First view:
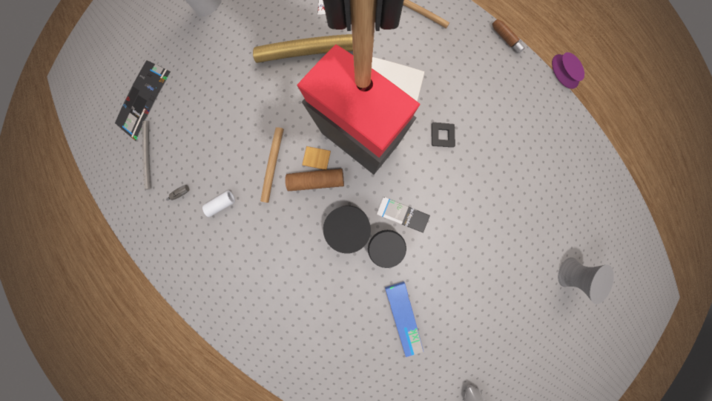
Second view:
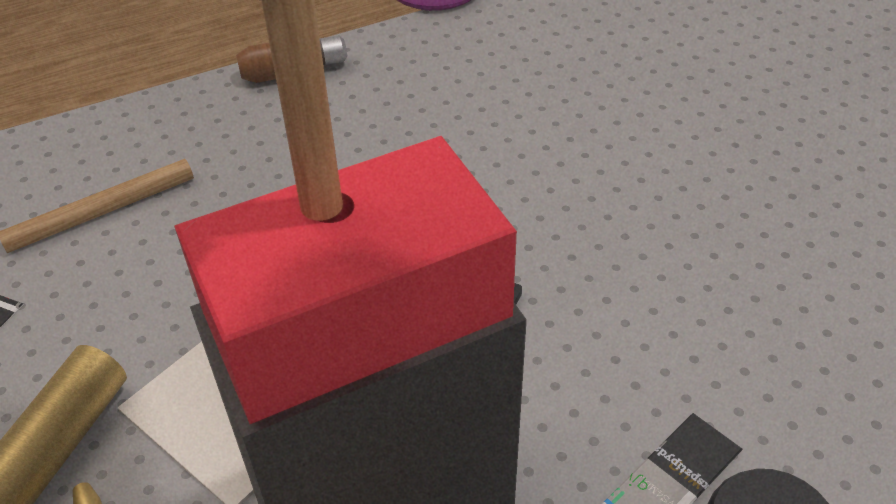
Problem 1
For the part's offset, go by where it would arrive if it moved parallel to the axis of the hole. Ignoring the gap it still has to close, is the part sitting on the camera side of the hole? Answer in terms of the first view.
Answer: No
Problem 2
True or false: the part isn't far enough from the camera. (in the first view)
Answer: False
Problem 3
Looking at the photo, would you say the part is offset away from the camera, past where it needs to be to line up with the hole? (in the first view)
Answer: Yes
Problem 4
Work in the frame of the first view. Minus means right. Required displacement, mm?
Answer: -1.2 mm
